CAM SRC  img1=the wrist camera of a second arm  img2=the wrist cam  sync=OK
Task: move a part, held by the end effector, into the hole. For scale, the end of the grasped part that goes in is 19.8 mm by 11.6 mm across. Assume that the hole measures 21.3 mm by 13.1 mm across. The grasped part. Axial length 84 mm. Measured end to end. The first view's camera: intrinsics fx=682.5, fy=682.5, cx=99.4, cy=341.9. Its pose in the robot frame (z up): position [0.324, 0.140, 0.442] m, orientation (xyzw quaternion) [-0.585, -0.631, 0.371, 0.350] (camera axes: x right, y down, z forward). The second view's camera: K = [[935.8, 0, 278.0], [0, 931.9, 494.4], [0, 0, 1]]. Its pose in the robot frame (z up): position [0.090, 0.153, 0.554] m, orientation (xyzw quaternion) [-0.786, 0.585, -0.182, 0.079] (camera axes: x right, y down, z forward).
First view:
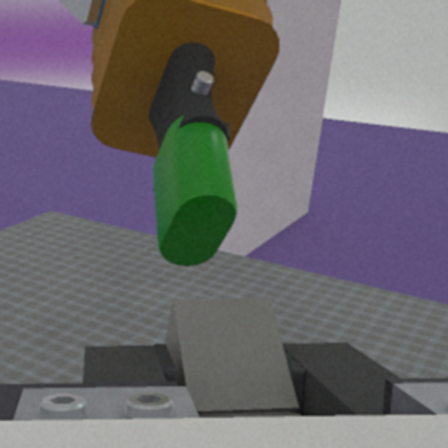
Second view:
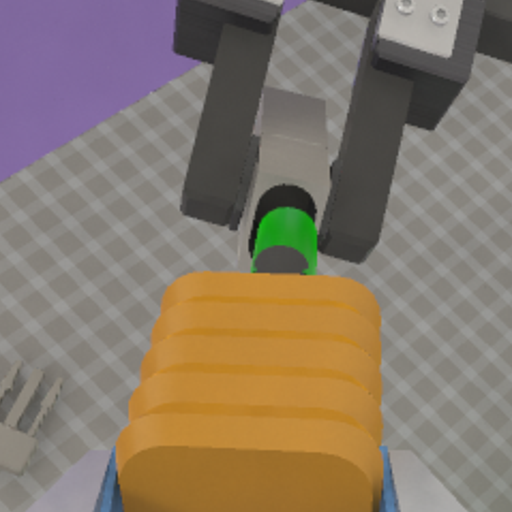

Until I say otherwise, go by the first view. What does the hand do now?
Tilt the part's rear end 3 degrees to the left, pivoting on its tip. Roll it 13 degrees clockwise, as seen from its rear end. Shift the part 2 mm to the left and 6 mm away from the viewer. Then push it straight in.
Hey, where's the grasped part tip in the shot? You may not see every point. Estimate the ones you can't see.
(197, 233)
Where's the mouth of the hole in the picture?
(209, 341)
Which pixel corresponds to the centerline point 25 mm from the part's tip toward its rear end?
(186, 144)
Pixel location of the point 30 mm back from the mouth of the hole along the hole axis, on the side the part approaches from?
(185, 218)
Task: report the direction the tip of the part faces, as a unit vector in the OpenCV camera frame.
[0.00, 0.82, -0.58]
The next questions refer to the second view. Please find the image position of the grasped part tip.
(287, 252)
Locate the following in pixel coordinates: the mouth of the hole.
(281, 229)
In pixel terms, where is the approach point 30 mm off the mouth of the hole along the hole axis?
(280, 302)
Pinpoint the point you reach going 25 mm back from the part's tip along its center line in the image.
(278, 318)
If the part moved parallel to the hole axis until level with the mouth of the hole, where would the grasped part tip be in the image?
(288, 205)
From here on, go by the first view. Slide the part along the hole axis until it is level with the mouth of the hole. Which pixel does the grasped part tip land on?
(214, 321)
